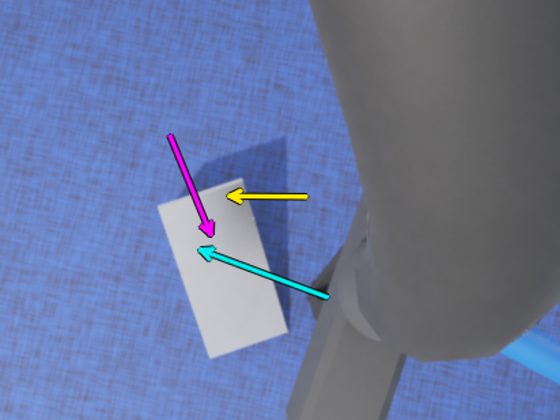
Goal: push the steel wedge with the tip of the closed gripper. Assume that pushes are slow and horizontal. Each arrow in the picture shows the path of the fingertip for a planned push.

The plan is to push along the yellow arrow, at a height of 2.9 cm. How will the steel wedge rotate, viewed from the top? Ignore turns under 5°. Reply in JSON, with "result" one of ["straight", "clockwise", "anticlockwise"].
{"result": "anticlockwise"}
